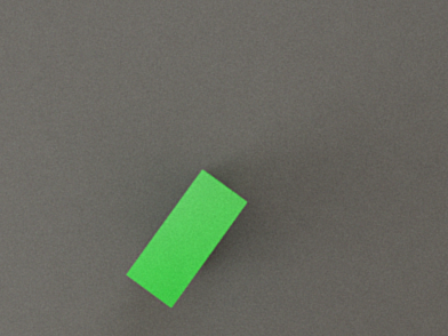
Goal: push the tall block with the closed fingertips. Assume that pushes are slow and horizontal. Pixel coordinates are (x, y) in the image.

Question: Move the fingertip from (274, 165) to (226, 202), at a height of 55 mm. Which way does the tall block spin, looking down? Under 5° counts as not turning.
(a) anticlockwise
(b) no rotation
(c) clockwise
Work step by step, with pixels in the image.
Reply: In the image, it goes mostly left.
The center of mass is at (190, 228).
The push's line passes through the center of mass.
Pushing left, through the center of mass, slides it with almost no turn.
Answer: b
